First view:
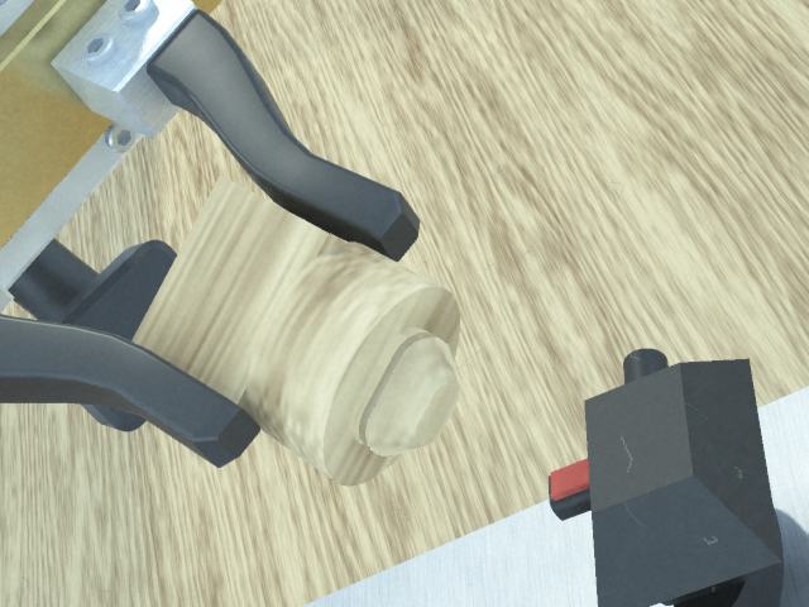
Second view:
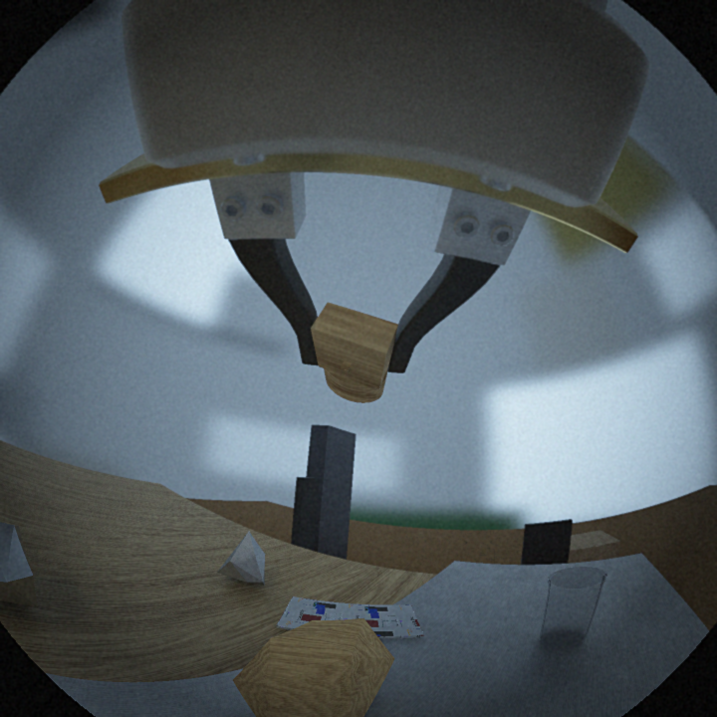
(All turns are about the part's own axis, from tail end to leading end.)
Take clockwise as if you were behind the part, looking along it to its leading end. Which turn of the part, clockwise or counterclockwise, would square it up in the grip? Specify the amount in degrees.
18° counterclockwise
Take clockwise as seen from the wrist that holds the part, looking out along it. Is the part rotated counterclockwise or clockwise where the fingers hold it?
Clockwise
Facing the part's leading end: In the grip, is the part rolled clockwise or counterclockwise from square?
Counterclockwise
